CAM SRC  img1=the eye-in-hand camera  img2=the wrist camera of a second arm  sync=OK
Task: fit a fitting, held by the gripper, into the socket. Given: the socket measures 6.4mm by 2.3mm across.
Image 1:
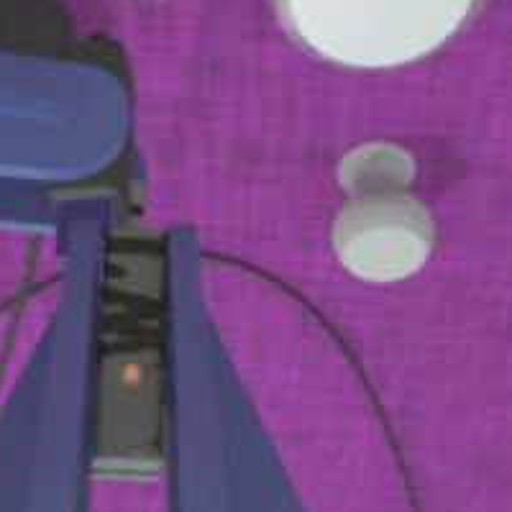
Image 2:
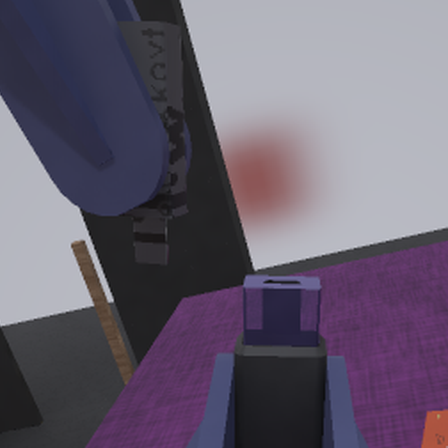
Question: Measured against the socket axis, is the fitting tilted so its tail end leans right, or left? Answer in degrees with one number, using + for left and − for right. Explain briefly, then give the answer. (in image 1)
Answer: Tip at (136, 191)
30 mm back along its center line: (128, 404)
If it were straight, that would be at (132, 404)
The difference has a component of 3.4 px left
At about 8.3 px/mm, that's 3.4 / 8.3 = 0.4 mm
Its tail end leans asin(0.4 / 30) = 1° that way, so its tip points right
=> +1
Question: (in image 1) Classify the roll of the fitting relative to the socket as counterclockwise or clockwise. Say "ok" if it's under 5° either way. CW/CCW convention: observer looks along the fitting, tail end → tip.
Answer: clockwise
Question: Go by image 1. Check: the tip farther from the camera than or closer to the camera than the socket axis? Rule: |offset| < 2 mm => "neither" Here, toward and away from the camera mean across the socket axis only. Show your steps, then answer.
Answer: Image 1: tip at (136, 191), socket at (89, 272)
Image 2: tip at (153, 262), socket at (282, 282)
Let g be the gap along the axis, d the offset away from image 1's camera, and s the offset to the right in image 1
s ≈ 6.5 mm
In image 1 it looks -11.2 mm out along the axis: 0.89 g + 0.45 d - 0.01 s = -11.2
In image 2 it looks -23.2 mm across the axis (right is positive): 0.98 d + 0.2 s = -23.2
Solving: g = 0.1 mm, d = -25.0 mm
=> closer
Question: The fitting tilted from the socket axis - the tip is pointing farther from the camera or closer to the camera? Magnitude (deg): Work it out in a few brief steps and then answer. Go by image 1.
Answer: If it were straight, the fitting would be seen about 58° from end-on
It's seen about 59° from end-on
Its tail end leans 59 - 58 = 1° farther from the camera, so its tip points closer to the camera
=> closer, 1°
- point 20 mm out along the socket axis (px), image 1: (83, 393)
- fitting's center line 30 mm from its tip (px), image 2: (142, 78)
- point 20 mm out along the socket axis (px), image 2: (285, 153)
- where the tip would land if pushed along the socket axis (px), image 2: (153, 263)
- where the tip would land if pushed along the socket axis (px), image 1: (136, 190)
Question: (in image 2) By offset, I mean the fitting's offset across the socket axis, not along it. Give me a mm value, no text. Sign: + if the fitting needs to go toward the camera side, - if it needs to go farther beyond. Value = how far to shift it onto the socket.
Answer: 13.8
